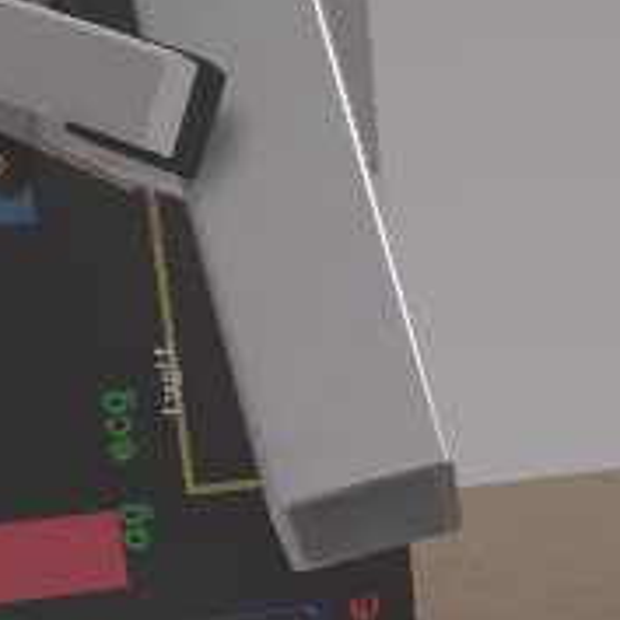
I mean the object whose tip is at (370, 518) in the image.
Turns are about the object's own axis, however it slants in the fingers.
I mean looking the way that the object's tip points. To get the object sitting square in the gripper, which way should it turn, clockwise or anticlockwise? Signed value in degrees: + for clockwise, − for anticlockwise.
28
